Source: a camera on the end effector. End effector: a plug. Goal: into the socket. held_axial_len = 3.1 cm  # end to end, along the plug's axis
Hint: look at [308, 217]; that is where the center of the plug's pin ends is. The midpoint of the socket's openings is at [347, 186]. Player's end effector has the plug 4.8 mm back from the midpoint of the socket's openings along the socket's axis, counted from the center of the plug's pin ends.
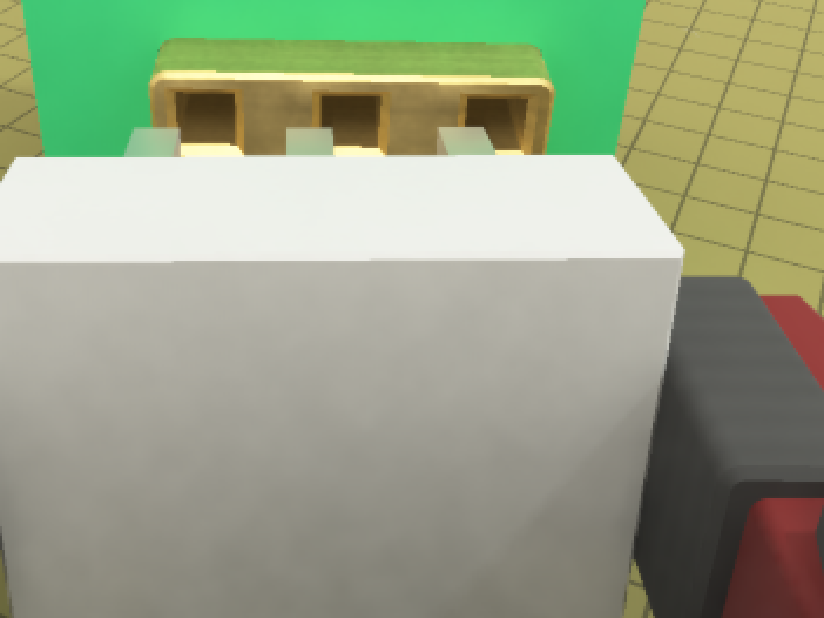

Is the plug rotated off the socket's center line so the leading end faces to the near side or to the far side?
Far side

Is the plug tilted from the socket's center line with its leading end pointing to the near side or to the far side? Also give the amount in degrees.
Far side, 9 deg

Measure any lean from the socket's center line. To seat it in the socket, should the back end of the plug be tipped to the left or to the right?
left

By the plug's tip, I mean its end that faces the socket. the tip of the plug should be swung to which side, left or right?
right

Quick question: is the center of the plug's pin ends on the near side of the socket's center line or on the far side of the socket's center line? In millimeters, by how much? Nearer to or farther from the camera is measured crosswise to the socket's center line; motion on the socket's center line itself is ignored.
Near side, 0.1 mm
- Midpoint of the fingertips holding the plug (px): [318, 366]
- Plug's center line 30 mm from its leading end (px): [320, 442]
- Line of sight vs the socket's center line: 33 deg
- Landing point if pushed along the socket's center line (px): [309, 185]
